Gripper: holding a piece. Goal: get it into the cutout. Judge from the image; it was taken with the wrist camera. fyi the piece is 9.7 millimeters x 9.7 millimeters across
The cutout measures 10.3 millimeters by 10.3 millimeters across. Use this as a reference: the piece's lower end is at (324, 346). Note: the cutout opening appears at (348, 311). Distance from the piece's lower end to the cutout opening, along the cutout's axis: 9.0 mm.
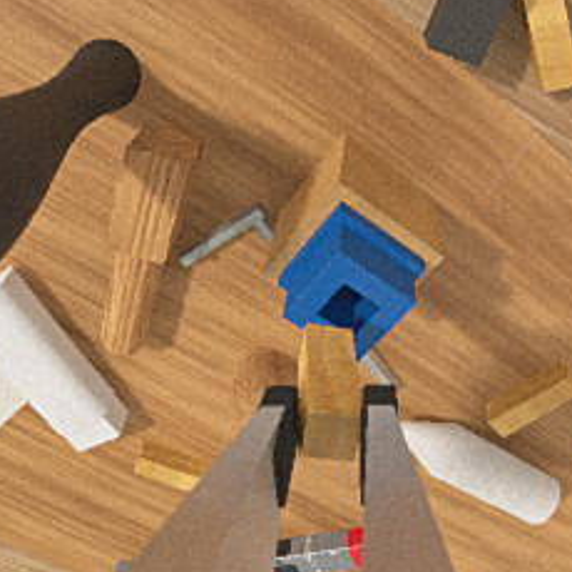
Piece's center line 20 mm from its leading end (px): (328, 396)
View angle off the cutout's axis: 34°
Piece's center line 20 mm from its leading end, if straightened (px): (318, 410)
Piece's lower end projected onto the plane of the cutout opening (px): (327, 321)

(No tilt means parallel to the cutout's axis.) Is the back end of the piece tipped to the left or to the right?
right

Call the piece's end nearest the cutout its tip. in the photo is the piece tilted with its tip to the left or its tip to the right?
left

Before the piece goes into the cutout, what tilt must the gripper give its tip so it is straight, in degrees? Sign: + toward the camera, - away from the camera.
+10°

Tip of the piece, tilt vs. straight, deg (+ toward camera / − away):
-10°

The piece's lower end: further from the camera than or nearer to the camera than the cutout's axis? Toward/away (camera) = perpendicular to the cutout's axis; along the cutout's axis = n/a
Further

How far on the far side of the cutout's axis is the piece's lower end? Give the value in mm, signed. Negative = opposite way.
3

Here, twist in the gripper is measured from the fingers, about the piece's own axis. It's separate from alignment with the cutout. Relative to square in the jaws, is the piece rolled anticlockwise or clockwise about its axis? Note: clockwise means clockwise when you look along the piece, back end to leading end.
Clockwise

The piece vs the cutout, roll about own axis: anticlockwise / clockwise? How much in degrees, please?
26° anticlockwise

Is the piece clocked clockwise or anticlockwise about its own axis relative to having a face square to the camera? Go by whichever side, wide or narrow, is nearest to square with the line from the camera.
Clockwise
